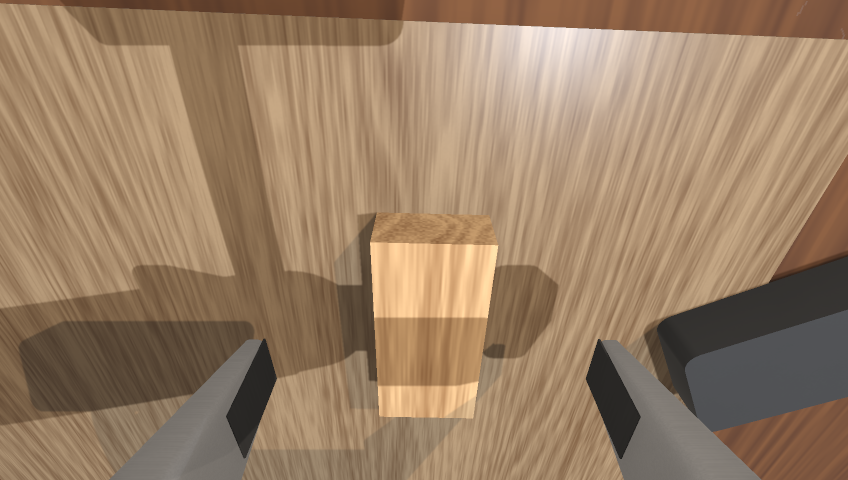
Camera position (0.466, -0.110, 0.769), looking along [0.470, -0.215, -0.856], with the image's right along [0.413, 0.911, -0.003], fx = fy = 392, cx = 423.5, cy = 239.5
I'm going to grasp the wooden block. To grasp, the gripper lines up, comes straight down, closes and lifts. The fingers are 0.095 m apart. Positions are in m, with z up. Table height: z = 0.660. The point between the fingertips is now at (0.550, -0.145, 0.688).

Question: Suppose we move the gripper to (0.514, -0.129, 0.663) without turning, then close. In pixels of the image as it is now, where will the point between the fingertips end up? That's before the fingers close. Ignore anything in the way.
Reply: (431, 204)

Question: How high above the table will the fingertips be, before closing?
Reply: 0.003 m

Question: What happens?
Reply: It's held firmly, and lifts cleanly.

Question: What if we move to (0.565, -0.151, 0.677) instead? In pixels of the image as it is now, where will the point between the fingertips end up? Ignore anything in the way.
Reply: (432, 367)
